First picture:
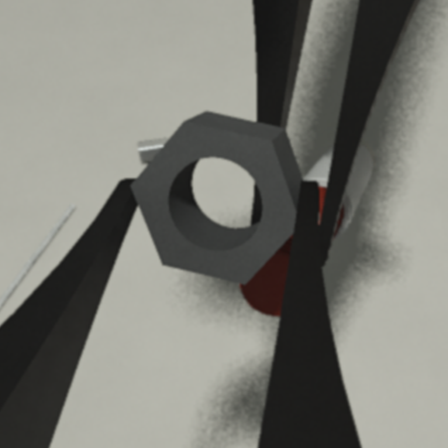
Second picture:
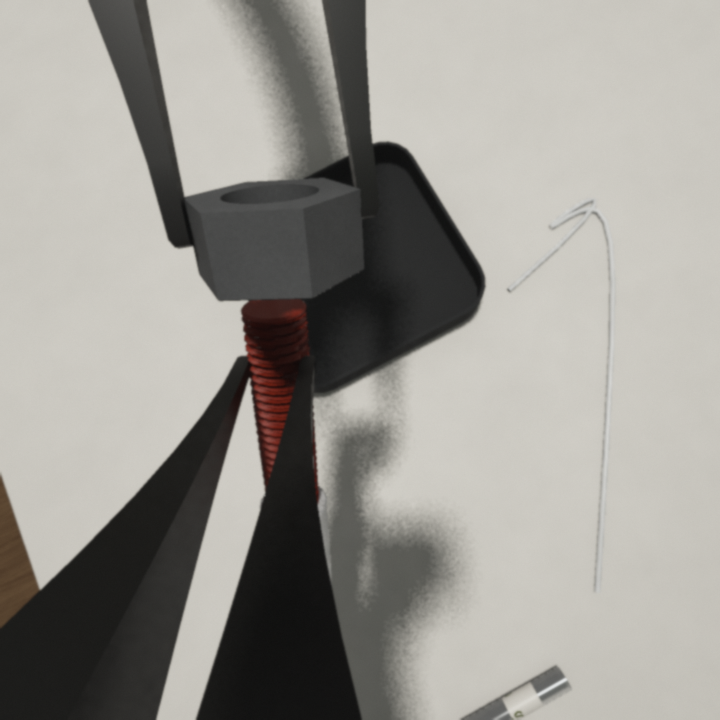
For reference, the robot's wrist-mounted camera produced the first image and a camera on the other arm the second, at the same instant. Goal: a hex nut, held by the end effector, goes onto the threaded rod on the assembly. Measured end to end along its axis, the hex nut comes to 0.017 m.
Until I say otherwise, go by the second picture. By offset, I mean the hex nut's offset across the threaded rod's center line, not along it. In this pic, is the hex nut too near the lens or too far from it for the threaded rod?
Too near

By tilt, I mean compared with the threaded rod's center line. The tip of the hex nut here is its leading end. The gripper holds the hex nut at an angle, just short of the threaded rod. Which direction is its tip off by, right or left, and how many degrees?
Right, 2 degrees

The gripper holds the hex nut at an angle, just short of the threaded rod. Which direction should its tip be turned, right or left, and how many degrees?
Left, 2 degrees

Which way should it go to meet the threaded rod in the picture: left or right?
Left
